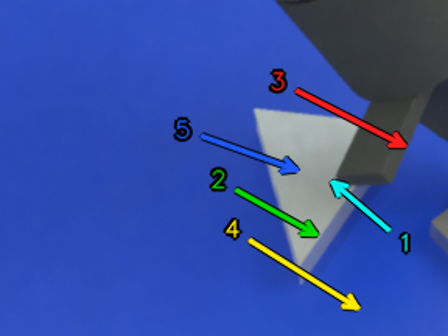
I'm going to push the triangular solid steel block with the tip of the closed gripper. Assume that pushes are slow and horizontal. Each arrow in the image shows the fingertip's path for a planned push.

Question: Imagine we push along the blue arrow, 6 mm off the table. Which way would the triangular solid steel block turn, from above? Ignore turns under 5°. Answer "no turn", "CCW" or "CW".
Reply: CW
